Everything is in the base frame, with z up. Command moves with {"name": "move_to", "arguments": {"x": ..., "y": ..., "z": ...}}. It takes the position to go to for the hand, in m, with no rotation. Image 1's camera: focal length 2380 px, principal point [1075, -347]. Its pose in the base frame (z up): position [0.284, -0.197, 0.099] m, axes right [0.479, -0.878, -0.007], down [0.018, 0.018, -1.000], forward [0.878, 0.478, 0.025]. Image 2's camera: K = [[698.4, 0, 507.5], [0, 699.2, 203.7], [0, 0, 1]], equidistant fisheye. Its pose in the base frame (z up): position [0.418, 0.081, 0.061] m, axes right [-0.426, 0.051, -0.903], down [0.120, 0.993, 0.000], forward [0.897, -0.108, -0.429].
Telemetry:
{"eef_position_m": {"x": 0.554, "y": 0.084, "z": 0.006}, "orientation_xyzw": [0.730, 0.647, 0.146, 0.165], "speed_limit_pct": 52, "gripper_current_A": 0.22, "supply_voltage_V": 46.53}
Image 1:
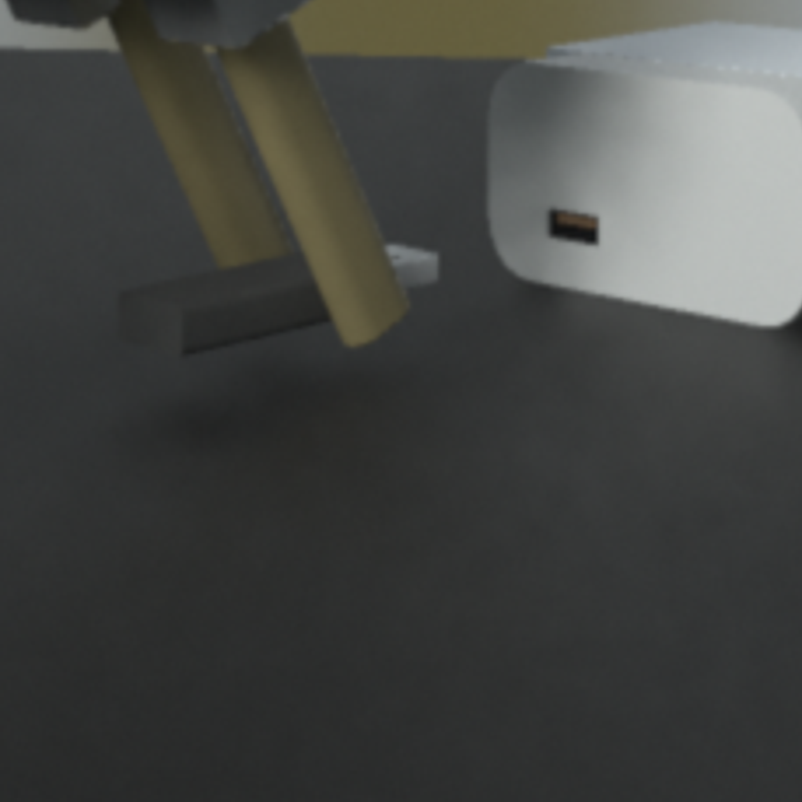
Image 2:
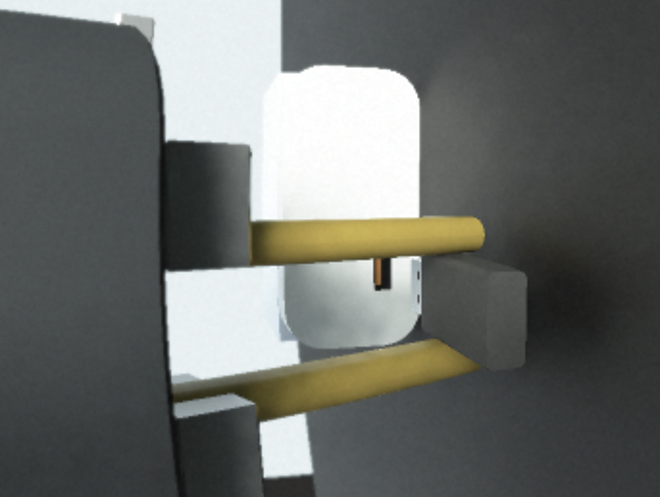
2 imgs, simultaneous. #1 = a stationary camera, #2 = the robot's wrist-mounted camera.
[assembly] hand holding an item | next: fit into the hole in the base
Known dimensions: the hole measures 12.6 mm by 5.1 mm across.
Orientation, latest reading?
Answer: [0.730, 0.647, 0.146, 0.165]
